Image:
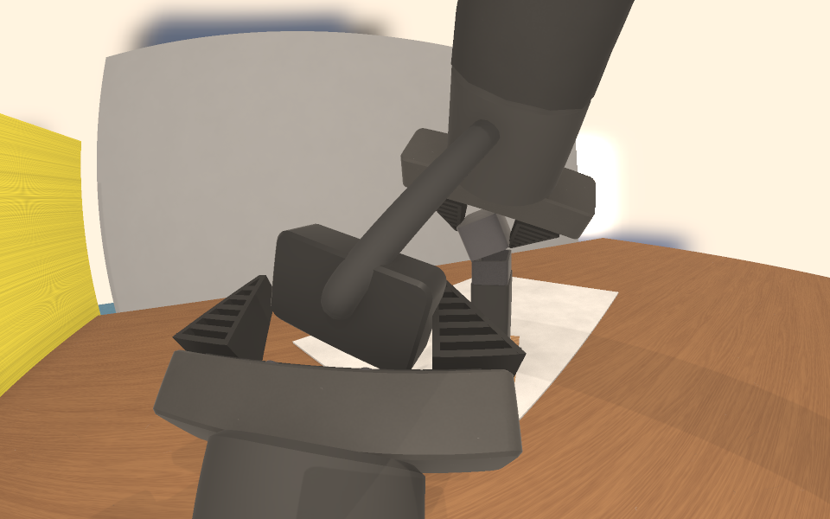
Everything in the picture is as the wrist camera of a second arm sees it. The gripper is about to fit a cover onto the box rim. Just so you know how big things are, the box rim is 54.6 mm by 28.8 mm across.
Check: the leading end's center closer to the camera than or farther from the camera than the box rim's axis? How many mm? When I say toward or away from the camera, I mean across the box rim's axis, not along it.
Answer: Unclear from this view: somewhere between 12.0 mm closer and 7.0 mm farther. A closer look or another angle would help.
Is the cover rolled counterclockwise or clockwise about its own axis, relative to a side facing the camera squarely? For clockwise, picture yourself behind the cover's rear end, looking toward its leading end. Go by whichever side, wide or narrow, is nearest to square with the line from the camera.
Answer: clockwise
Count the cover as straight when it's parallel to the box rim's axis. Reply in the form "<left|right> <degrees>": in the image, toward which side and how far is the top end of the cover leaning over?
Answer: left 20
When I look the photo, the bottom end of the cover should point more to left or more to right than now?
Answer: left
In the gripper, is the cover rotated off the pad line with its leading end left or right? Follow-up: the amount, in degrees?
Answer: 38° right
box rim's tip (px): (492, 254)
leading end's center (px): (492, 244)
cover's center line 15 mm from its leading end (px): (485, 228)
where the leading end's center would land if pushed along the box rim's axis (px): (492, 256)
